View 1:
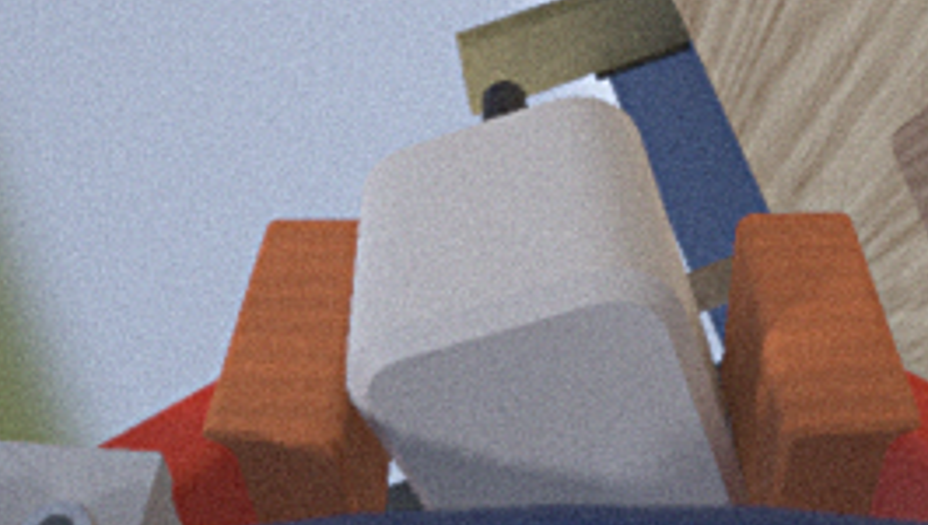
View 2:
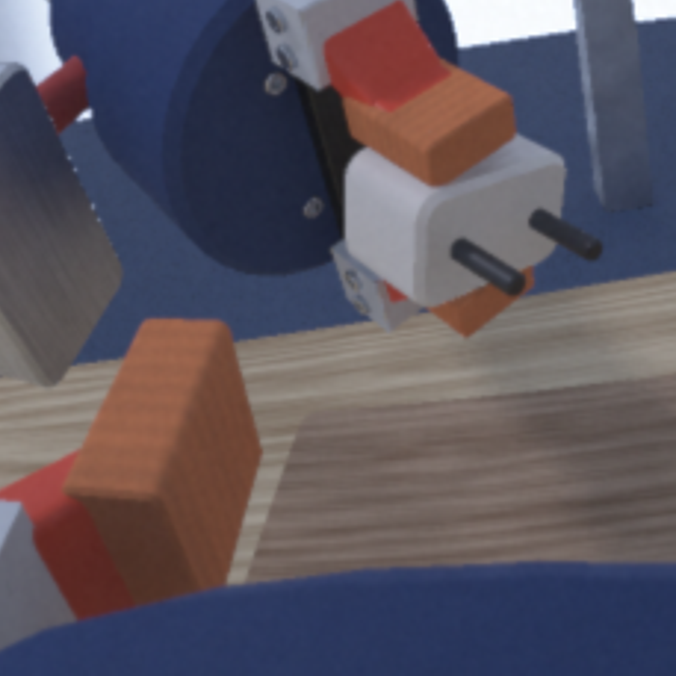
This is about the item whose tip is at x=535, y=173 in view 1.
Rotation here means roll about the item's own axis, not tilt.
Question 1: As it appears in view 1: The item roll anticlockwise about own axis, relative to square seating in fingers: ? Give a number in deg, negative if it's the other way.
17
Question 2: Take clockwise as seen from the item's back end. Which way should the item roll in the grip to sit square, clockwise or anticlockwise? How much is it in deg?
17° clockwise
